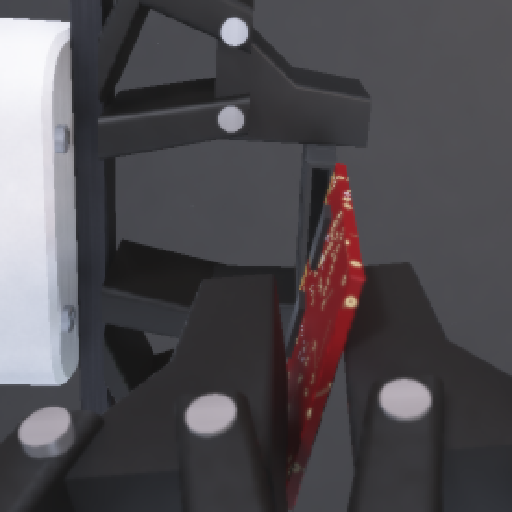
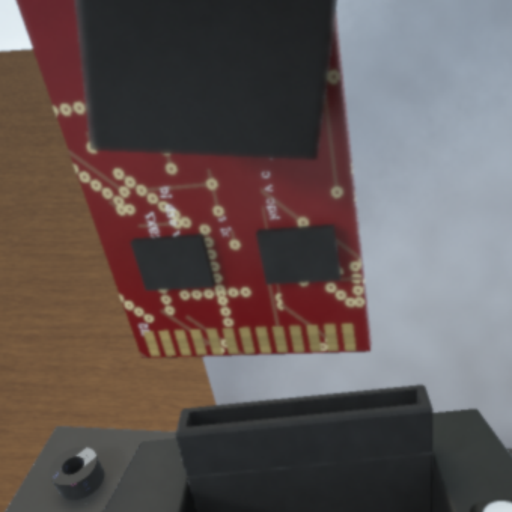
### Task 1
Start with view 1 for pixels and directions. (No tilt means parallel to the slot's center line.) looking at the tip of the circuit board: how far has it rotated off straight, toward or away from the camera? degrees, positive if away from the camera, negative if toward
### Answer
+2.8°
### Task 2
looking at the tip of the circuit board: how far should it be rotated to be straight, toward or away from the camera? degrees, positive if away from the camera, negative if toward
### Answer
-2.8°
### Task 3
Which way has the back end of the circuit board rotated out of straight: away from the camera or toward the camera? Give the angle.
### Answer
Toward the camera, 2.8°
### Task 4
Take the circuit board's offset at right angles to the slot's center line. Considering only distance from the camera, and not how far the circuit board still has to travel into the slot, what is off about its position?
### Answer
It is too close to the camera
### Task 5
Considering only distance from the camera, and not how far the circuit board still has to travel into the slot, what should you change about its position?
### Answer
Move it farther from the camera
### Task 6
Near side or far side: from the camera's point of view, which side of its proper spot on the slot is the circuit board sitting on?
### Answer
Near side
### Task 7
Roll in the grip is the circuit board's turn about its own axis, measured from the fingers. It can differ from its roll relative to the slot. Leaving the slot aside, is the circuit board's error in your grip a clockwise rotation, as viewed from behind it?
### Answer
Yes
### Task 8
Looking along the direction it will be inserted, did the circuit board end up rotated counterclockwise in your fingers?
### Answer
No
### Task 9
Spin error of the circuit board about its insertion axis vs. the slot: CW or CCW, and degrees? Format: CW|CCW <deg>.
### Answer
CW 11.2
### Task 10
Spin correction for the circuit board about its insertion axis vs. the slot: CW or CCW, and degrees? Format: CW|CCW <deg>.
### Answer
CCW 11.2
